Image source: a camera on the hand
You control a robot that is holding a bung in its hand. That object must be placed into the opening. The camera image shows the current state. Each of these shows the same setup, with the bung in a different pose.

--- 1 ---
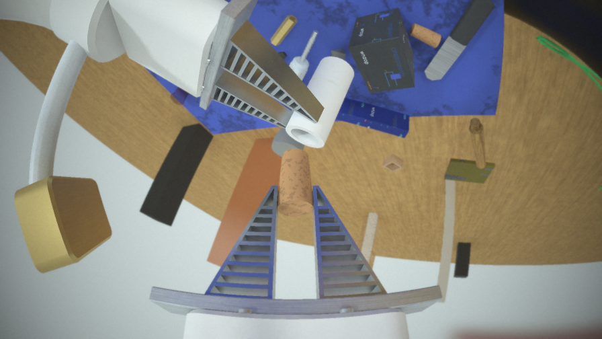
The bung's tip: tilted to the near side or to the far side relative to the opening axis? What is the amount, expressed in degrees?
Far side, 26 deg

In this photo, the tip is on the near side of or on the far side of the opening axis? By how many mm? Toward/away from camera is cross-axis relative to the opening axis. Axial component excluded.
Far side, 0.1 mm

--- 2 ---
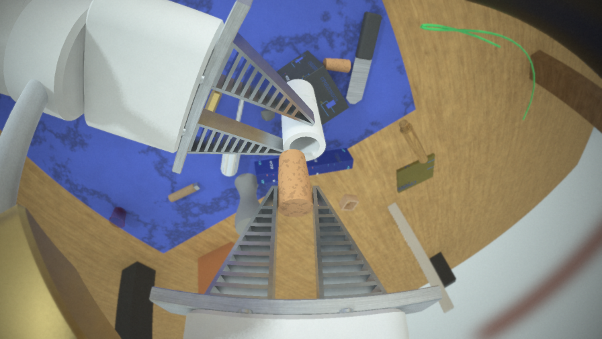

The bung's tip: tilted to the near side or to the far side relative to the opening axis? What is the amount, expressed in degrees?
Far side, 1 deg

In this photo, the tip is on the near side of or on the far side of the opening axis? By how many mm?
Far side, 2.4 mm

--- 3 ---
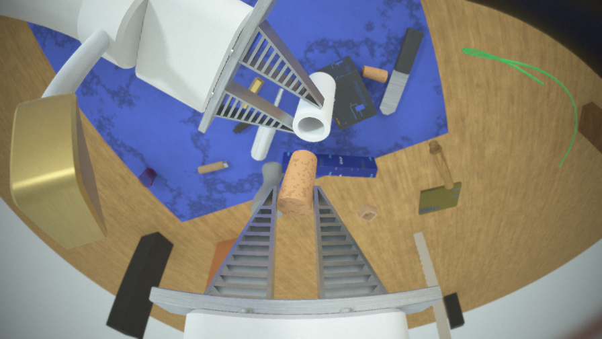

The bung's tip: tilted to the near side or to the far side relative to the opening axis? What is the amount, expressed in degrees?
0 deg

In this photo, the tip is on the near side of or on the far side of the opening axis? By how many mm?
Far side, 0.2 mm

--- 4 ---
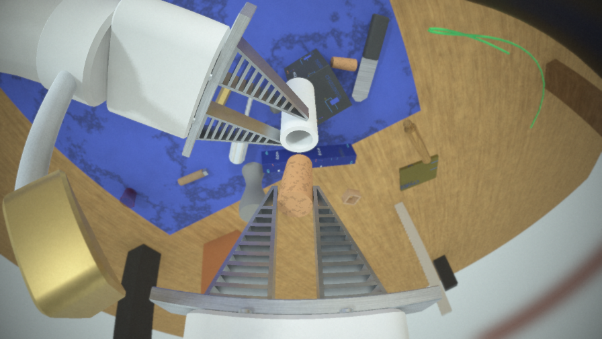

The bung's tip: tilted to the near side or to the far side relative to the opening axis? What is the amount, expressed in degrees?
Far side, 16 deg

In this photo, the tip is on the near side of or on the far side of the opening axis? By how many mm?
Near side, 1.7 mm
